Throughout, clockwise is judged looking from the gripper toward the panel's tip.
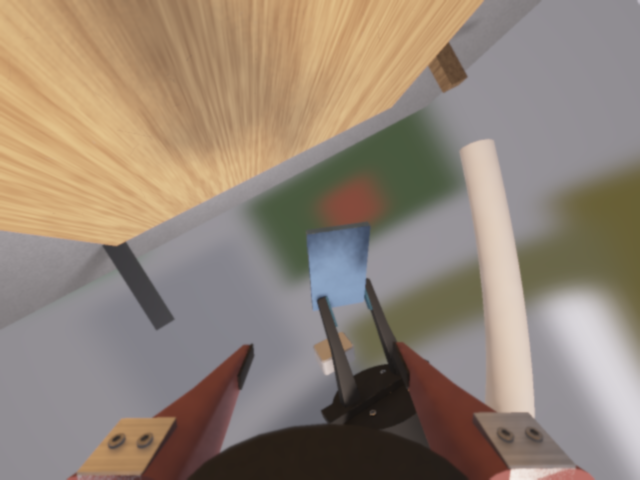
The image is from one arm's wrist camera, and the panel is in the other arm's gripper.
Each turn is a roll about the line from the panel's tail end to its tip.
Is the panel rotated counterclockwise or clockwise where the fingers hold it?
counterclockwise
